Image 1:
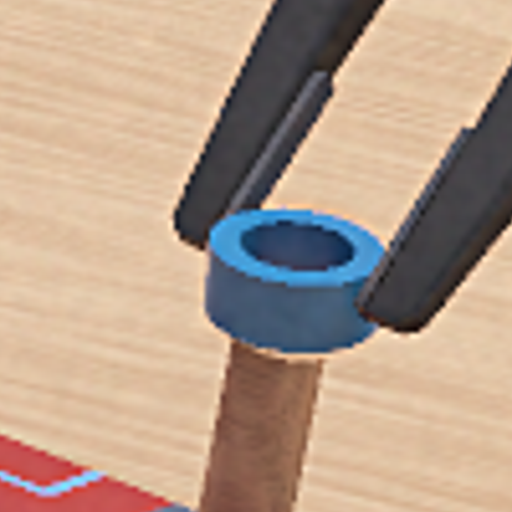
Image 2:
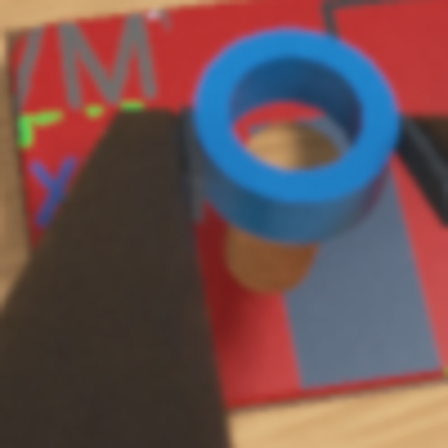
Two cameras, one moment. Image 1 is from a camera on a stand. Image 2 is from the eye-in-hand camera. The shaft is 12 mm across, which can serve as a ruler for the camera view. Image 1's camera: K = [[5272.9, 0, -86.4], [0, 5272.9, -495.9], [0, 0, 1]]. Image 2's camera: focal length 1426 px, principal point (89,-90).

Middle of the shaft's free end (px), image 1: (279,344)
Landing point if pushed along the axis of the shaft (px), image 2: (285,169)
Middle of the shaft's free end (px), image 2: (292,169)
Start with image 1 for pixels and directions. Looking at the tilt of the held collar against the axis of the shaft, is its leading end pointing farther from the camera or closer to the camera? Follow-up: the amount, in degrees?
Farther, 9 degrees
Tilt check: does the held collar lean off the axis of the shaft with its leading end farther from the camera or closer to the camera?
Farther
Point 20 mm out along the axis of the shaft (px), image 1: (309,193)
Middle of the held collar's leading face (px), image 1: (291,315)
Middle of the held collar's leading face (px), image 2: (288,157)
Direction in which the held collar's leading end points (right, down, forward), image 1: [-0.06, 0.95, 0.29]
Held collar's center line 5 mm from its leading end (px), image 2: (292,134)
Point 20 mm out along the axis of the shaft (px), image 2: (312,103)
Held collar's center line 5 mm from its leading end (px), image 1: (294,279)
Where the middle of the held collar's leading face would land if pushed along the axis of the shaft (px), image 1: (284,346)
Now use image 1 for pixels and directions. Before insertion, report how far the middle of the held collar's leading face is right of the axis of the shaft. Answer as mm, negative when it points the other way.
0.7
